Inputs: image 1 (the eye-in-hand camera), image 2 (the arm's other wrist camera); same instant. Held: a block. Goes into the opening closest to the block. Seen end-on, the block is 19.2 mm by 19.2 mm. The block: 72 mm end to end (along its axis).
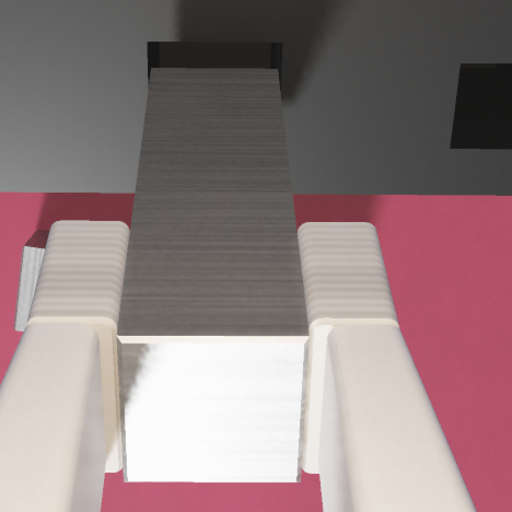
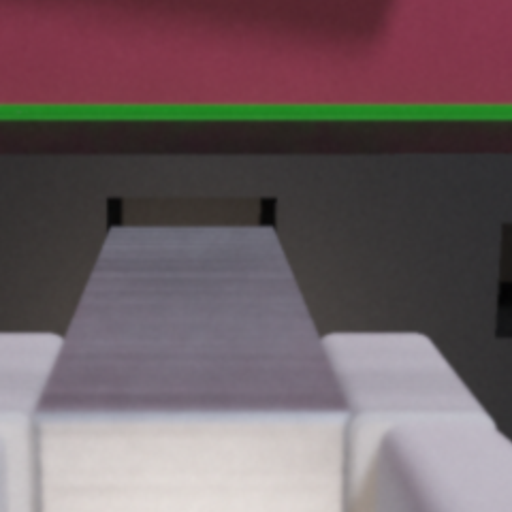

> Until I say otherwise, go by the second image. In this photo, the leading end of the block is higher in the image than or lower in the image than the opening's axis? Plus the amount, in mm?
1 mm lower
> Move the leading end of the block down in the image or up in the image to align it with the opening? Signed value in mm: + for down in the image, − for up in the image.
-1
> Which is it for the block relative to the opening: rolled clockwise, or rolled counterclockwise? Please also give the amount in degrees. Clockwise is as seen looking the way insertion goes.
0°
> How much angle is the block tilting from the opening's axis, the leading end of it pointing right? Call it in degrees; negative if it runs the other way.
0
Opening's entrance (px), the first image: [214, 105]
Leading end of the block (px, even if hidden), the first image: [214, 125]
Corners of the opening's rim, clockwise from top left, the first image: [146, 41], [282, 42], [278, 165], [150, 164]
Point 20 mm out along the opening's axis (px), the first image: [214, 158]
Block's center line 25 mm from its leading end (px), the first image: [213, 200]
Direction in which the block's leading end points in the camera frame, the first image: [0.00, -0.54, 0.84]
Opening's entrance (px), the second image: [191, 281]
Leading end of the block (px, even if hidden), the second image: [191, 305]
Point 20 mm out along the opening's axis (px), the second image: [191, 316]
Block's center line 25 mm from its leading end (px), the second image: [191, 360]
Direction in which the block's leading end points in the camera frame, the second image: [0.00, -0.23, 0.97]
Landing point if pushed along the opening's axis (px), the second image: [191, 288]
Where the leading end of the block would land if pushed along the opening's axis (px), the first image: [214, 99]
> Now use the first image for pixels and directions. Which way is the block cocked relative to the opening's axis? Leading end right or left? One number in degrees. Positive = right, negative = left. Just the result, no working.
0
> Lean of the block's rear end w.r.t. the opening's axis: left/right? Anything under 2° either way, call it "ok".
ok
